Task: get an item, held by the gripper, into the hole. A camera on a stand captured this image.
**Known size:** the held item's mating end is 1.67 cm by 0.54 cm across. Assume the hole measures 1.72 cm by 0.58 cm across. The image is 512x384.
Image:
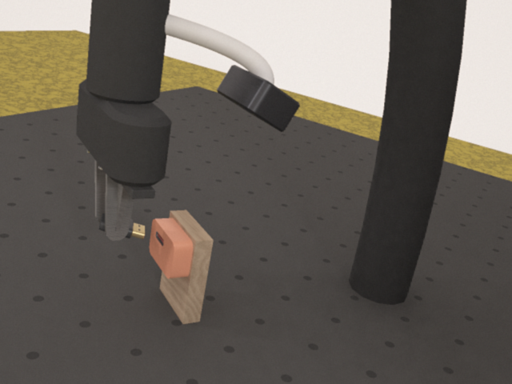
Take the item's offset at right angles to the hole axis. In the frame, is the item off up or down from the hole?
up

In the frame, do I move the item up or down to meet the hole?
down

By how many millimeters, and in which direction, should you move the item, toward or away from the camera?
10 mm toward the camera

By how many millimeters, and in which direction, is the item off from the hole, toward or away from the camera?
10 mm away from the camera

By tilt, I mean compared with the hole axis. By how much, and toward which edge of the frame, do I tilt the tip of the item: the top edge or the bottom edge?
19° toward the top edge

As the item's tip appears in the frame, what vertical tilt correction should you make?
Tip tilted up

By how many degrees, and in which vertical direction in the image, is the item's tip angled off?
19° down

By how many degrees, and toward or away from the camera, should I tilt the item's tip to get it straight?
11 degrees, away from the camera.

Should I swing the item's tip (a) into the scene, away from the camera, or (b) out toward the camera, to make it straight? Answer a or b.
a
